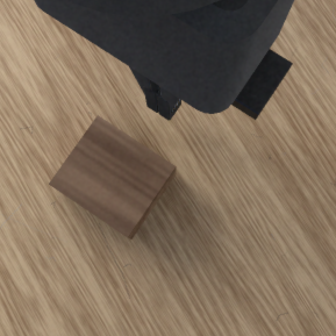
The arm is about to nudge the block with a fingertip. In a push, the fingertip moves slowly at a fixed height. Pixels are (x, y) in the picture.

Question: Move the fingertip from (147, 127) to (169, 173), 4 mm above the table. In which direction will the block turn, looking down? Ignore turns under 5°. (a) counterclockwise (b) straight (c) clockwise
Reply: c
